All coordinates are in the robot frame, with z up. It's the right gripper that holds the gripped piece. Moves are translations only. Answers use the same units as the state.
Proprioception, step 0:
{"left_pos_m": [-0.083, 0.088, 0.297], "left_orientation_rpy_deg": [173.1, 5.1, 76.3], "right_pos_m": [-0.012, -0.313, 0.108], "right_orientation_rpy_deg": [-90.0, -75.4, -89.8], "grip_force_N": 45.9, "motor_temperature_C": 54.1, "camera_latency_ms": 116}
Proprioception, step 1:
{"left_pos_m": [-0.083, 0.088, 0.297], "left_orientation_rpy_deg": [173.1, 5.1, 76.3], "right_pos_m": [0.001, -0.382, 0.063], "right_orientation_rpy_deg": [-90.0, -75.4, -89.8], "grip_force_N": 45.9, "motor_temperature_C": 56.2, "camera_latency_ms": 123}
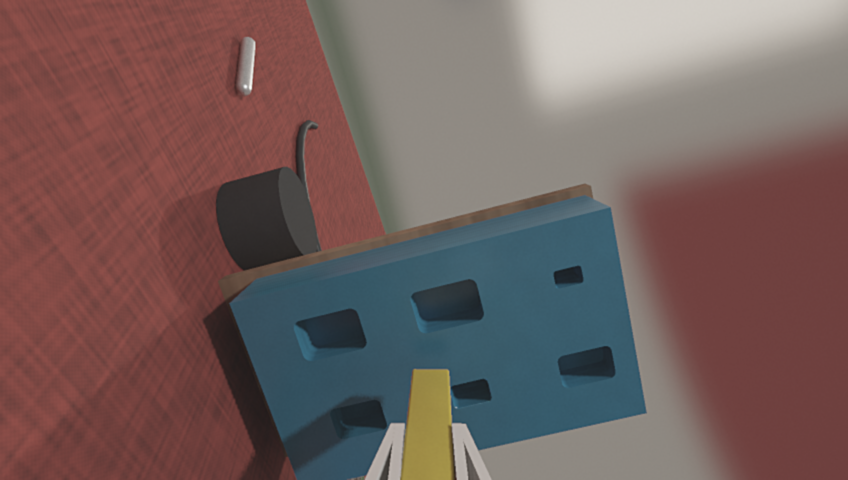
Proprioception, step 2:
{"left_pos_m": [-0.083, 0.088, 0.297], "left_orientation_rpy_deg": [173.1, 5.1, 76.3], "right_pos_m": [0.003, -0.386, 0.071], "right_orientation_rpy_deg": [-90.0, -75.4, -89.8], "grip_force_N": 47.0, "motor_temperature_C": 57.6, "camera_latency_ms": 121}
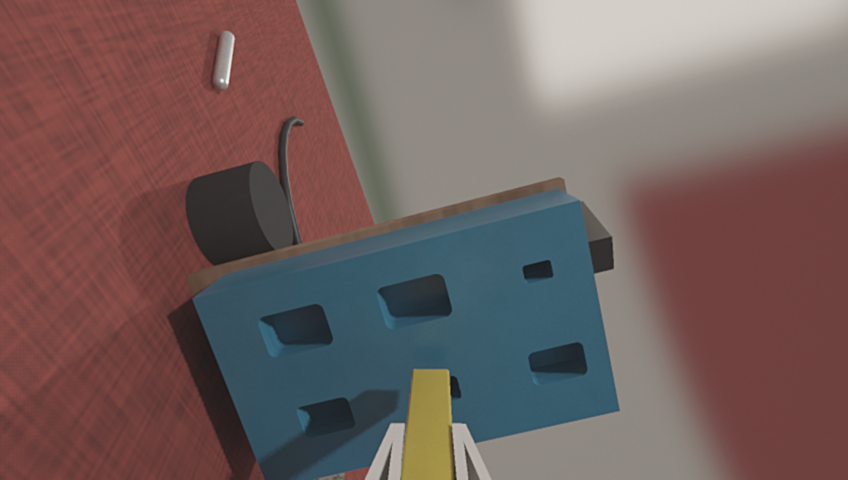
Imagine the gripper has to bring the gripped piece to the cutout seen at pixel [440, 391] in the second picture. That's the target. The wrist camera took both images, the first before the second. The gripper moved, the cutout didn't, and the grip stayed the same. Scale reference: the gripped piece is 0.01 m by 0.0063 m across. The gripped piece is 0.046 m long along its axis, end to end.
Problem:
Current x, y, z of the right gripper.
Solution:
[0.003, -0.386, 0.071]
